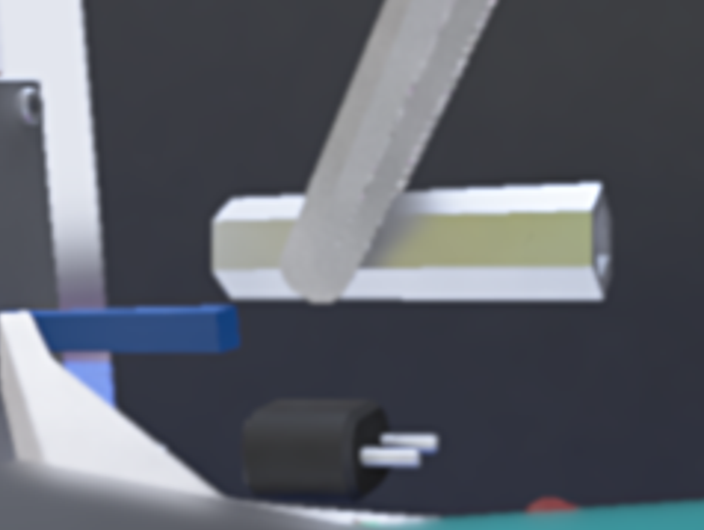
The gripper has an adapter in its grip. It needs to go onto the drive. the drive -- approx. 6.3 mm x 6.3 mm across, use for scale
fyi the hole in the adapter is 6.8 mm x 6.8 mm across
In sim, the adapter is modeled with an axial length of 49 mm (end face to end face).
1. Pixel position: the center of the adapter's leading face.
(230, 248)
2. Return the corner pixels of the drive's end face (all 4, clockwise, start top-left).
(215, 310), (236, 306), (239, 346), (219, 352)
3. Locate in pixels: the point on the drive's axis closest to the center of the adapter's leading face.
(289, 328)
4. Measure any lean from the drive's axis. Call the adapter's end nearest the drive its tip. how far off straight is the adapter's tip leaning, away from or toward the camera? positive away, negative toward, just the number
-5°
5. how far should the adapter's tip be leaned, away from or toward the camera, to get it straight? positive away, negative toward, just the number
+5°
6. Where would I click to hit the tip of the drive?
(227, 329)
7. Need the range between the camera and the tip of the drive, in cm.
20.7 cm
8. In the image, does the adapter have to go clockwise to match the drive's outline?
Yes.
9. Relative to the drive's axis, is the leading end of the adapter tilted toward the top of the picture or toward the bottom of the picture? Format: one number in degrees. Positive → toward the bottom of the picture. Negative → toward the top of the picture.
-2
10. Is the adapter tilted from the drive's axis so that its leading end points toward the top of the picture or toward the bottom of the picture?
Up
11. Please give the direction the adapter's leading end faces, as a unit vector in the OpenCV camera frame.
[-0.85, 0.04, 0.53]
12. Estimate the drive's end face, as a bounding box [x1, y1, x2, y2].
[215, 306, 239, 352]
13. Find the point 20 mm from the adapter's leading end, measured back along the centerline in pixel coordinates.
(368, 245)
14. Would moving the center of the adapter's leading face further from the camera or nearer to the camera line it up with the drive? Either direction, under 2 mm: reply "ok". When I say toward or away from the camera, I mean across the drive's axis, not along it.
Further
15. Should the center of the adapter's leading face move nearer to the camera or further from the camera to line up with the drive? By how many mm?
16.4 mm further
